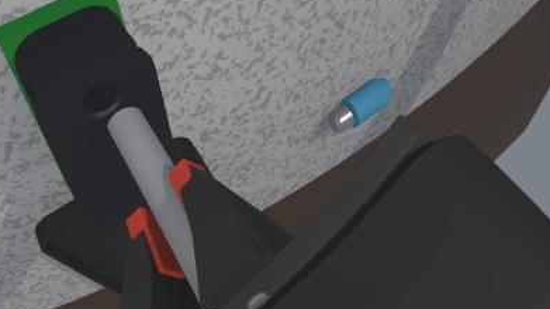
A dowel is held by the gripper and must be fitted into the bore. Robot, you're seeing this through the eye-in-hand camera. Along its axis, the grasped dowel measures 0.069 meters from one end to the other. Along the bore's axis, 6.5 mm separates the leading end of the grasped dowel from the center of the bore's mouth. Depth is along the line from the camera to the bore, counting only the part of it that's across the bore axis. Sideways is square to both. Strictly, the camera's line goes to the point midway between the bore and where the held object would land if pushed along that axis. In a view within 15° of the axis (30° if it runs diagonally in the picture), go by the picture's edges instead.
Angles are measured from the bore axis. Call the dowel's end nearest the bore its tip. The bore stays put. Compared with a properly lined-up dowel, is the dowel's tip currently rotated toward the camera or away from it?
The tip is rotated 5.9° toward the camera.
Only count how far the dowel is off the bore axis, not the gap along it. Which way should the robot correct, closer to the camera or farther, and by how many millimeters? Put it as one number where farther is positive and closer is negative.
-5.2 mm
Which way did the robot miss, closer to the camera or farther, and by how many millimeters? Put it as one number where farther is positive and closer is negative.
+5.2 mm
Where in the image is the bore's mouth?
(101, 99)
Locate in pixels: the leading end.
(122, 117)
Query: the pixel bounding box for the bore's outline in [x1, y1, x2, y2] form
[83, 83, 119, 114]
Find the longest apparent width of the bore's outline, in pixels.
38 px
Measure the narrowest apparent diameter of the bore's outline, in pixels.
27 px
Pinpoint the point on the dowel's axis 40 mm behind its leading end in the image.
(180, 218)
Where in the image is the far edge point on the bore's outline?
(108, 110)
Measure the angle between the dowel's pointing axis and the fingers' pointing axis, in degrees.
14.7°
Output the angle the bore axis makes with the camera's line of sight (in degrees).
44.3°
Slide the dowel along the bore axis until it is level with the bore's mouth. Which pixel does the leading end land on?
(114, 104)
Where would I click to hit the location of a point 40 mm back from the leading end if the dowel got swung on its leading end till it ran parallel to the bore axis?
(179, 211)
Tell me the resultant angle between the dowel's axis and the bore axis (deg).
6.0°
